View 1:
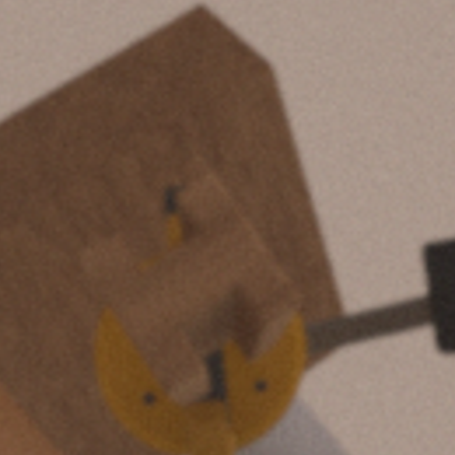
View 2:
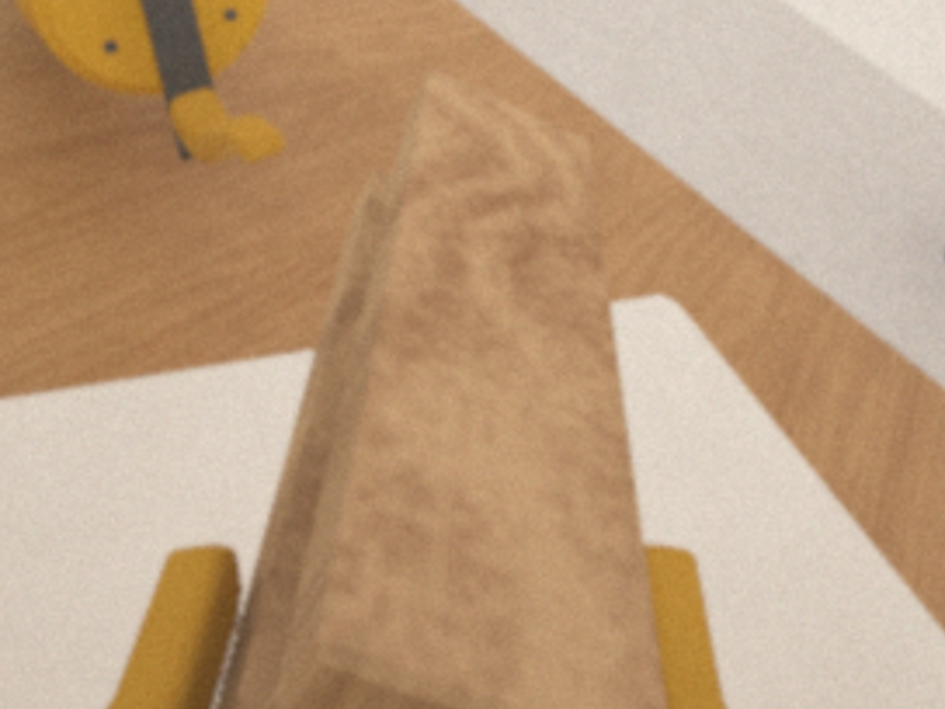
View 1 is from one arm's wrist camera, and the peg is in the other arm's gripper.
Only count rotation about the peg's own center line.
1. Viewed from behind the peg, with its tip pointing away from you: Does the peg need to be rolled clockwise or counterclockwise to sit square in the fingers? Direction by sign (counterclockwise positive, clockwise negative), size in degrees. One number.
28
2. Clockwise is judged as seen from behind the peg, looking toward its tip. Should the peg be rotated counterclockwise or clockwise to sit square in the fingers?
counterclockwise
